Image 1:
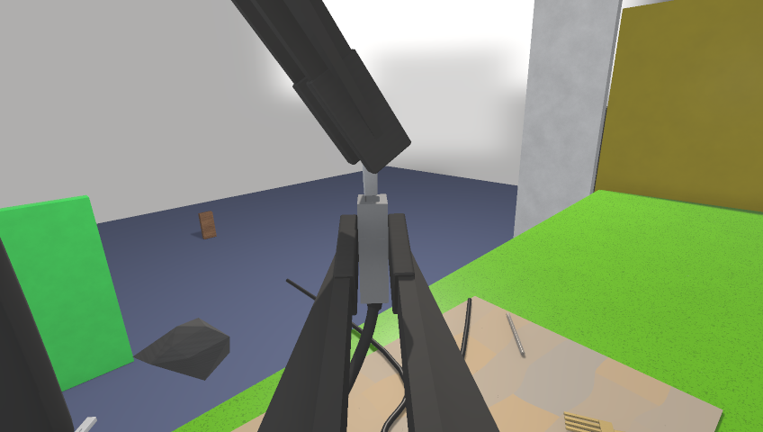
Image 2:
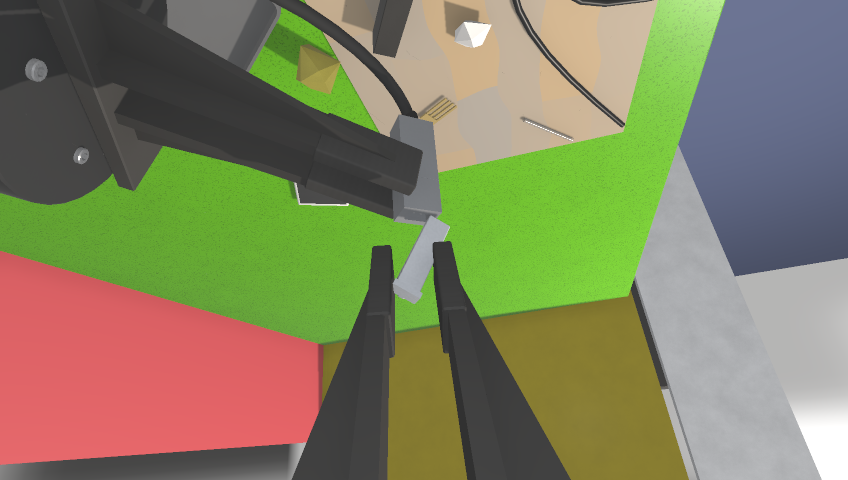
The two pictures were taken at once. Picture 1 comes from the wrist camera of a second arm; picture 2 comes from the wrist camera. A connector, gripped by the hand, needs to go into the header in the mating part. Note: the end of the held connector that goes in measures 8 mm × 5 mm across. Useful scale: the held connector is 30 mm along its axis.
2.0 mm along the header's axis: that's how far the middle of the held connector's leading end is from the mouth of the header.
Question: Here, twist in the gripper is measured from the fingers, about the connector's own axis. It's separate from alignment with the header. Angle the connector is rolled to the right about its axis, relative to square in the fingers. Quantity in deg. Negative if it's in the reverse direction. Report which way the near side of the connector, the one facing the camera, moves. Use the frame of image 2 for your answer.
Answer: +22.3
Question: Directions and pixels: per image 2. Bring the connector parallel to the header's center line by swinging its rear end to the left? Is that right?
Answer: No
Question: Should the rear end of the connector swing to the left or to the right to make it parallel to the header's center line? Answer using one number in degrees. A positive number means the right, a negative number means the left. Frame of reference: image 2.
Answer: +25.2
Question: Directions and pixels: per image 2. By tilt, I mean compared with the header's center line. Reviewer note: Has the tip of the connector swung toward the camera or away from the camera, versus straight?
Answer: The tip has swung 13.2° away from the camera.
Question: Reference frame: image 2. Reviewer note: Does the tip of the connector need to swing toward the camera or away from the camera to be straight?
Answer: The tip needs to swing 13.2° toward the camera.
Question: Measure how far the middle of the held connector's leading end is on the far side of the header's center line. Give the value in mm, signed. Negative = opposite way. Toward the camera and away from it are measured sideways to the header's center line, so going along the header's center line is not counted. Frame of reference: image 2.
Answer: +2.5
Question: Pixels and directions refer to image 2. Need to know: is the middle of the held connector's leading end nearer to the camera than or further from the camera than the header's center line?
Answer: Further
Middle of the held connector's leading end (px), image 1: (370, 189)
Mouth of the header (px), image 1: (372, 198)
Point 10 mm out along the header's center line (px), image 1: (371, 171)
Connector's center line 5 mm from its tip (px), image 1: (370, 179)
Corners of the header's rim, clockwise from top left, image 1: (365, 196), (379, 195), (379, 201), (364, 202)
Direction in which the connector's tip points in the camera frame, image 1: [0.00, 0.70, 0.72]
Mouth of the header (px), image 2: (417, 217)
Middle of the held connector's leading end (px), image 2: (438, 223)
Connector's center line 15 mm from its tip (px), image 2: (422, 256)
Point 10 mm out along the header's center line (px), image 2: (419, 243)
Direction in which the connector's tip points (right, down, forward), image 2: [0.37, -0.75, 0.55]
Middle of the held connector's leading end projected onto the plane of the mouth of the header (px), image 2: (437, 218)
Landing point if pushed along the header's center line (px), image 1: (370, 194)
